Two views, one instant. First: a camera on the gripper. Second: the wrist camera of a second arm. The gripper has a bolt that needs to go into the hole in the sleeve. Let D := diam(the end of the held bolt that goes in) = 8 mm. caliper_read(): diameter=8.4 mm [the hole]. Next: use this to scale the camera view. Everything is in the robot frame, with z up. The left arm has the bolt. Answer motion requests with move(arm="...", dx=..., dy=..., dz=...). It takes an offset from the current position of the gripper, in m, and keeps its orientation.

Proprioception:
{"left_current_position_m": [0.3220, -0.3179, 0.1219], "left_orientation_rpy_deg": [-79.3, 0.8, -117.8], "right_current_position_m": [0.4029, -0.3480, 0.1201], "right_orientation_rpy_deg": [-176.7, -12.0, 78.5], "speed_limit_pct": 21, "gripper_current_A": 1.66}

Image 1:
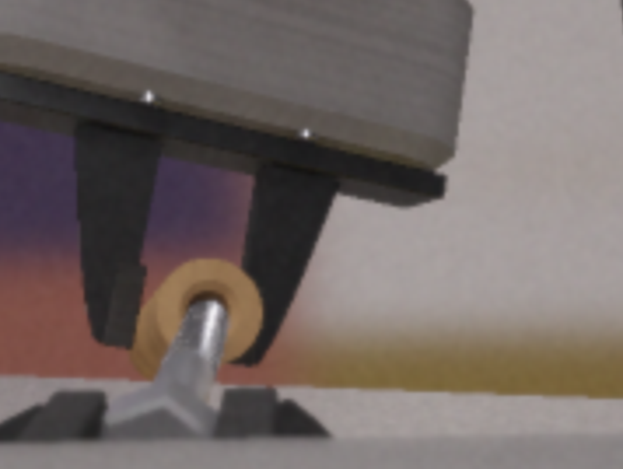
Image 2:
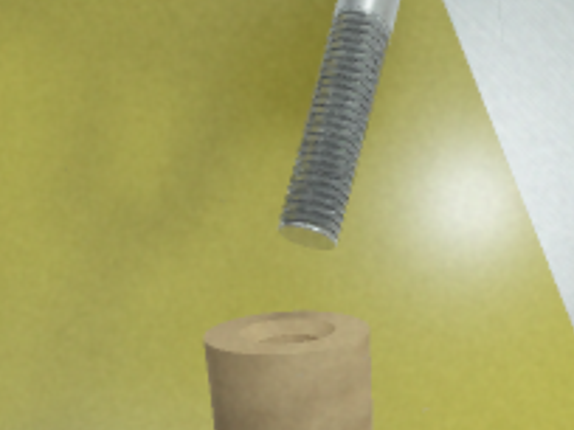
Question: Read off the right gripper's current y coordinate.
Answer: -0.3480
